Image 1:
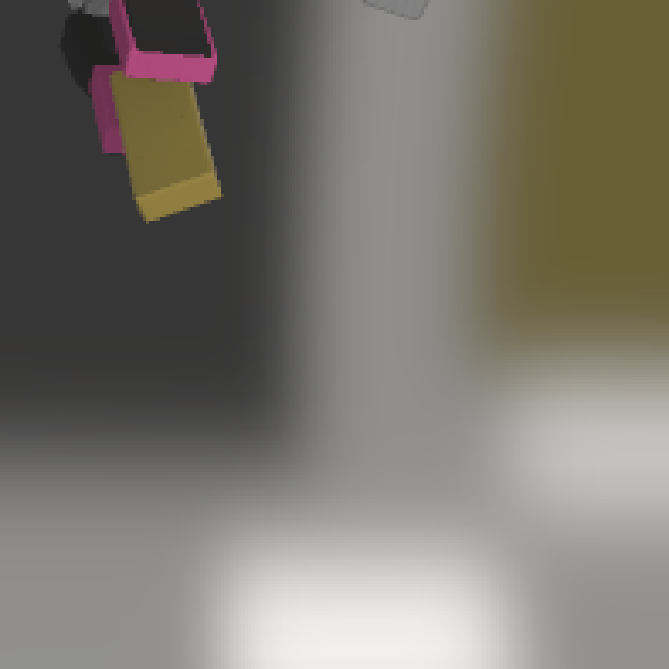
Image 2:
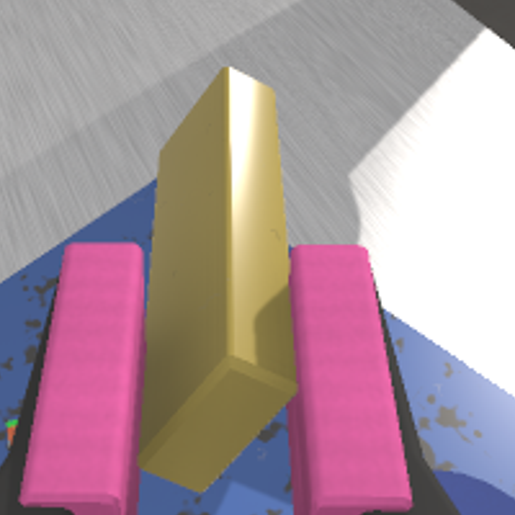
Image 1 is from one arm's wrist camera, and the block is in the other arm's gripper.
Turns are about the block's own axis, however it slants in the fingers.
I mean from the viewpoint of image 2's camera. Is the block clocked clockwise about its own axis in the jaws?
yes

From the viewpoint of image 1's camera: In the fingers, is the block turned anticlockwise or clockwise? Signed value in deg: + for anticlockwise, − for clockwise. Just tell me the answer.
31

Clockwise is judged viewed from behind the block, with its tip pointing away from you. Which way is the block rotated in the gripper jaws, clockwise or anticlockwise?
clockwise
